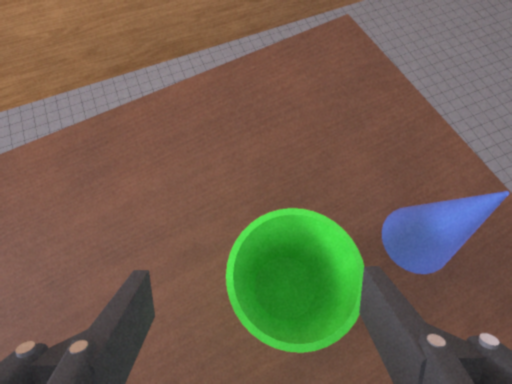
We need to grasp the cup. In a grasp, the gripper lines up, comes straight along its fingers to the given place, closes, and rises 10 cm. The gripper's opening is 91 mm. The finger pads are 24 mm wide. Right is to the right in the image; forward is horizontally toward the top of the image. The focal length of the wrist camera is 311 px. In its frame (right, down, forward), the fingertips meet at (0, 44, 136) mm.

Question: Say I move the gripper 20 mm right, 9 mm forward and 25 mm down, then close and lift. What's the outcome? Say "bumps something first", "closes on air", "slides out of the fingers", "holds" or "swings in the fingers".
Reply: holds
